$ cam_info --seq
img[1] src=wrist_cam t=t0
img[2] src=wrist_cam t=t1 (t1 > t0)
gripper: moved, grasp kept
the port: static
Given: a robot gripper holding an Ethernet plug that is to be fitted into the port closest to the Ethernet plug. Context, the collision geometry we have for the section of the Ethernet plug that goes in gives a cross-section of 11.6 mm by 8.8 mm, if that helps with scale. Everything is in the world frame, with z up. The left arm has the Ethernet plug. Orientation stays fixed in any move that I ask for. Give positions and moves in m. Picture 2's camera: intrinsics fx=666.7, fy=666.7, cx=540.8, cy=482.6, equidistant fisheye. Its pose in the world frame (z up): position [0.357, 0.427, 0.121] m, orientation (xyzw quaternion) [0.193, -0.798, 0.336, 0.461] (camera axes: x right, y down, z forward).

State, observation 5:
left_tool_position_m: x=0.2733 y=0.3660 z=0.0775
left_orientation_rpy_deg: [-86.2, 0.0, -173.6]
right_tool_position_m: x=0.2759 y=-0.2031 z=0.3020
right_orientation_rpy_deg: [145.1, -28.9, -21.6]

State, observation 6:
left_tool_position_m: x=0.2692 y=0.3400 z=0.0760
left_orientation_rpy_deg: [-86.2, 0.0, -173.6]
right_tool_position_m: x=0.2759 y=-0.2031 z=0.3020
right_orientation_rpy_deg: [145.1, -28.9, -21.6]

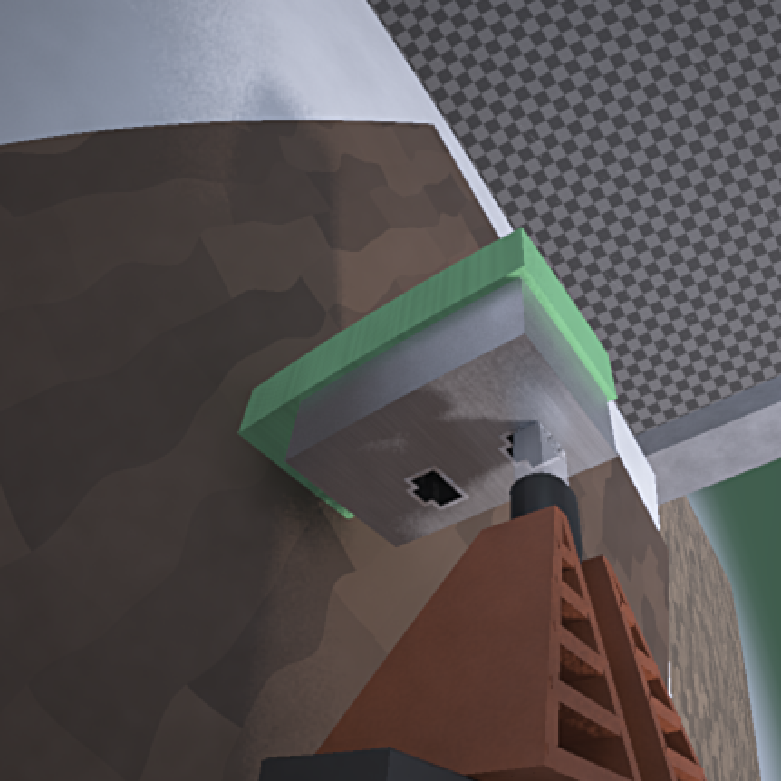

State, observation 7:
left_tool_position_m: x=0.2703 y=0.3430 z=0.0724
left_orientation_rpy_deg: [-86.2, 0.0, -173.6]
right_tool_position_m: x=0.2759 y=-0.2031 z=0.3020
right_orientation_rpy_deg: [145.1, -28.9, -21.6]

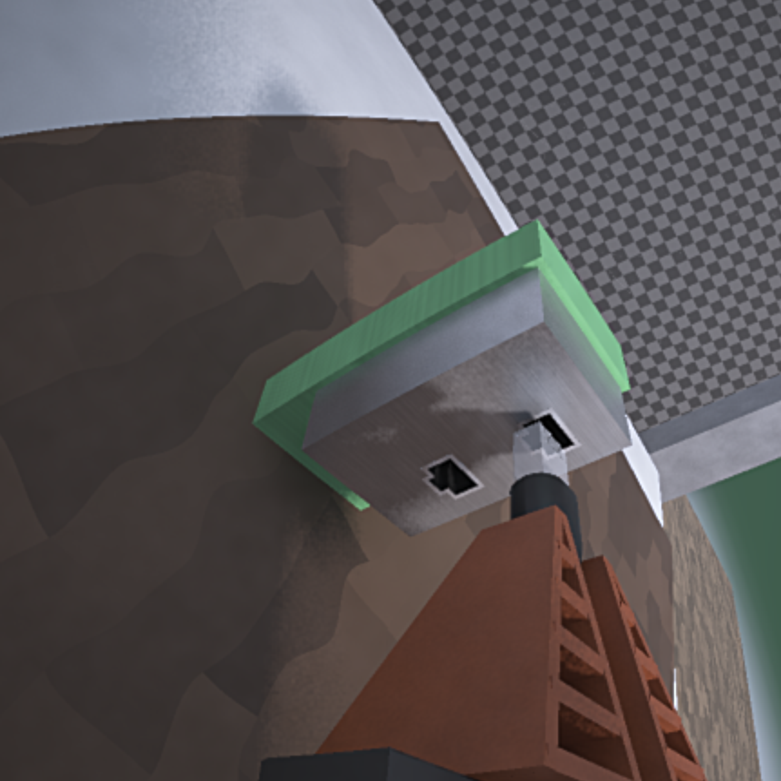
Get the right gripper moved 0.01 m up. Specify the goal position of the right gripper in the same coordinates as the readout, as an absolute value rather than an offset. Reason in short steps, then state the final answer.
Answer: Now at x=0.2759 y=-0.2031 z=0.3020
Move by x=0.0000 y=0.0000 z=0.0100
x: 0.2759 + 0.0000 = 0.2759
y: -0.2031 + 0.0000 = -0.2031
z: 0.3020 + 0.0100 = 0.3120
Final answer: x=0.2759 y=-0.2031 z=0.3120

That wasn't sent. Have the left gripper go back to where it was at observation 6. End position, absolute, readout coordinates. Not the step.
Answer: x=0.2692 y=0.3400 z=0.0760
